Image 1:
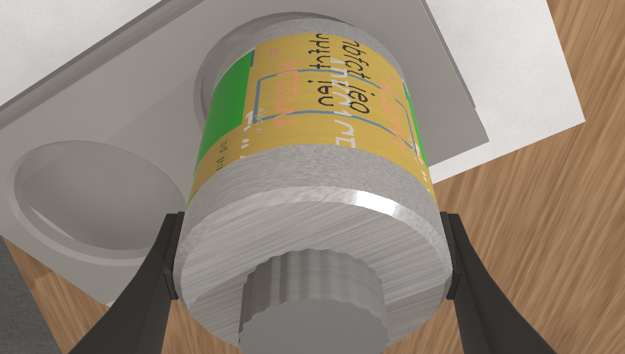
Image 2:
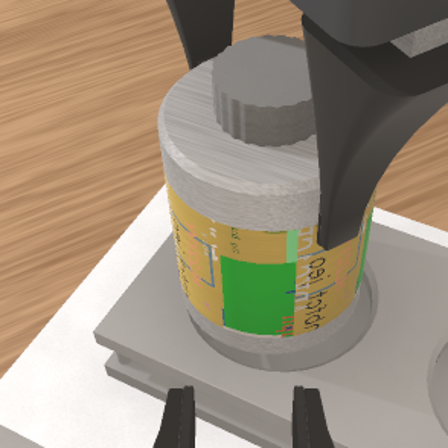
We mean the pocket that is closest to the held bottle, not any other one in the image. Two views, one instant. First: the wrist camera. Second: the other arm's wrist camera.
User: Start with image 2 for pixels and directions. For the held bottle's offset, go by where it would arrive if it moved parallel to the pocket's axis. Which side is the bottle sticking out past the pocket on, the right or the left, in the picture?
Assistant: left
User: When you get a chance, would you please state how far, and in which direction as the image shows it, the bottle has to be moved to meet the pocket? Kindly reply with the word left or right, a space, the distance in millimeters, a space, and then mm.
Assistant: right 3.8 mm
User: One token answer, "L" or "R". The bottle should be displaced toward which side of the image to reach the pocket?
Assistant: R
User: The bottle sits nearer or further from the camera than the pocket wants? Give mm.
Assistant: Further, 2.4 mm.
